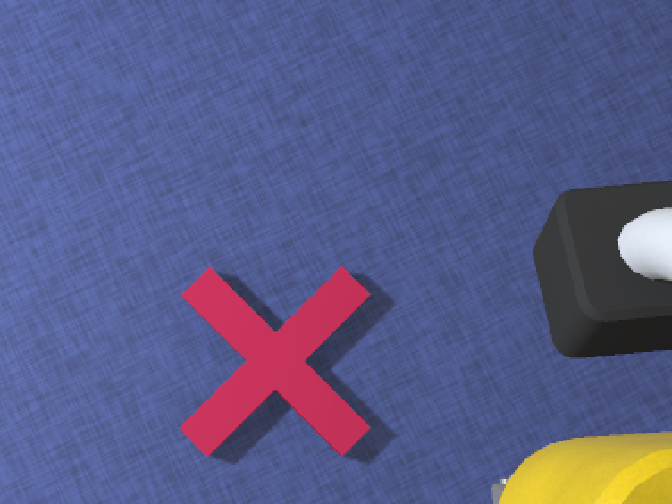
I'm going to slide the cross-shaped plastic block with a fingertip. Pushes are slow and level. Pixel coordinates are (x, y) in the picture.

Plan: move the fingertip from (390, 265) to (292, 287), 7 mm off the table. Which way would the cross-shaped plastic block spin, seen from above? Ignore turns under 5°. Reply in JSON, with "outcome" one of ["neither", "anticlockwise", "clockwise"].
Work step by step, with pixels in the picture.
In the picture, it goes mostly left.
The center of mass is at (275, 361).
The push's line passes above the center of mass.
Pushing left, above the center of mass, turns it counterclockwise.
Answer: {"outcome": "anticlockwise"}
